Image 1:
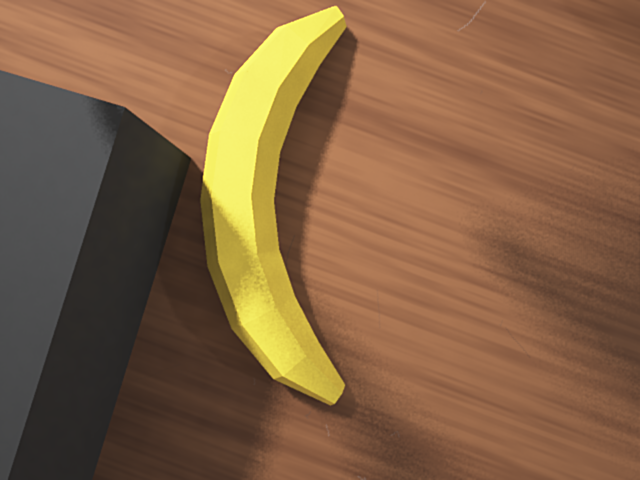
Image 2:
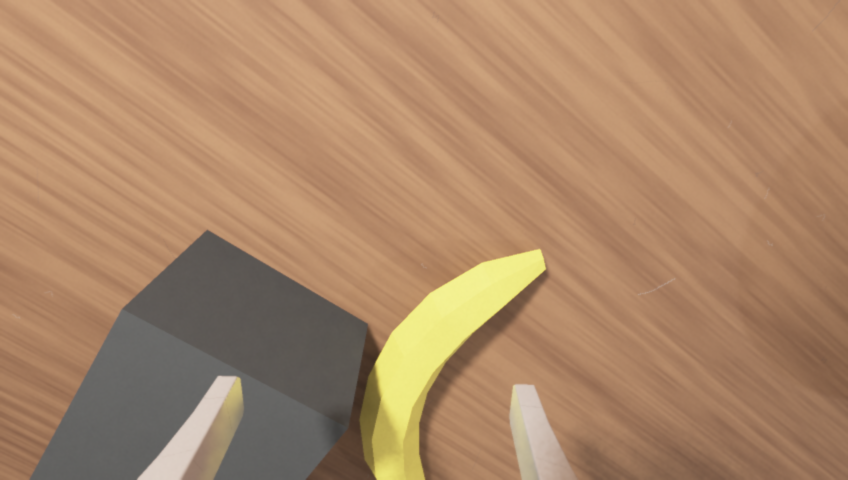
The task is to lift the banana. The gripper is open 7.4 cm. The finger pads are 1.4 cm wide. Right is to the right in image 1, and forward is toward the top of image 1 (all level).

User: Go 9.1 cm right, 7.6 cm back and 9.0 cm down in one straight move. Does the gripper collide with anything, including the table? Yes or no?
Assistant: No
